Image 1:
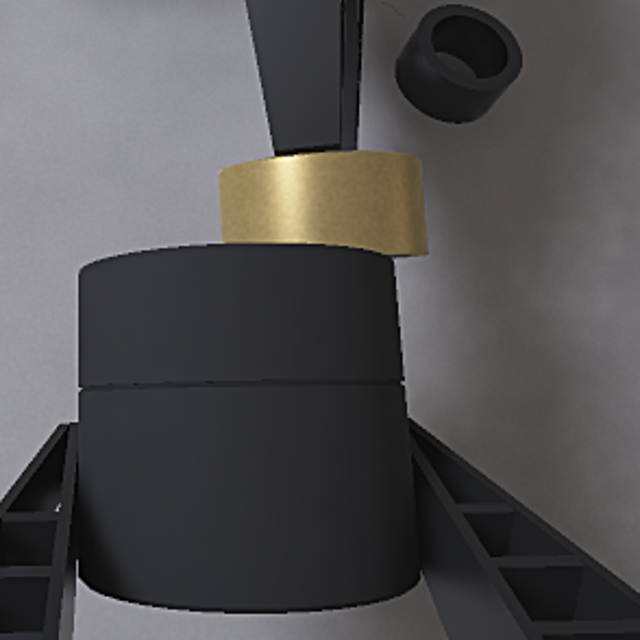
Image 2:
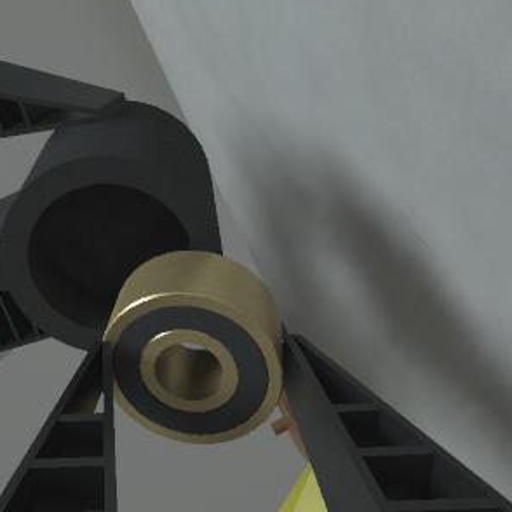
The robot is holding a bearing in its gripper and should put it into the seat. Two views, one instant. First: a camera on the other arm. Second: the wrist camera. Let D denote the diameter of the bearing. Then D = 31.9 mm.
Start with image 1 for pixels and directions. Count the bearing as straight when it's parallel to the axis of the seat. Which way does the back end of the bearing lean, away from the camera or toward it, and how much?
Toward the camera, 7 degrees.
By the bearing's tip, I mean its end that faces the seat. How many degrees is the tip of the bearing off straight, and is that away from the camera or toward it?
7°, away from the camera
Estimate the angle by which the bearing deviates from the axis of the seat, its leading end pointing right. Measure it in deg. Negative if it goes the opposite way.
0
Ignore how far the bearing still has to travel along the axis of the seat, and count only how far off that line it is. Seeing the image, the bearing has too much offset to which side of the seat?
The right
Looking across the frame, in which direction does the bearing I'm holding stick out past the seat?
To the right.
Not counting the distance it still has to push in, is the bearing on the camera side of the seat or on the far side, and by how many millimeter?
On the far side, 15 mm.
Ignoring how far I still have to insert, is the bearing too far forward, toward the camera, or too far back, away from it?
It's too far back.
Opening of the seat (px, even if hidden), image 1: (233, 271)
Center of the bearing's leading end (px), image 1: (322, 259)
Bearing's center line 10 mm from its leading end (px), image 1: (318, 197)
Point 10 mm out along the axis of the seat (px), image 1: (230, 203)
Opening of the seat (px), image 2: (109, 260)
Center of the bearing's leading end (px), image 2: (196, 323)
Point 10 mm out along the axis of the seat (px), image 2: (104, 287)
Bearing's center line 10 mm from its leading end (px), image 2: (191, 355)
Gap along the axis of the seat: 4 mm
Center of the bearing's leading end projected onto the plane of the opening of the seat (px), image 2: (195, 312)
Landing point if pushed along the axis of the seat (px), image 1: (324, 283)
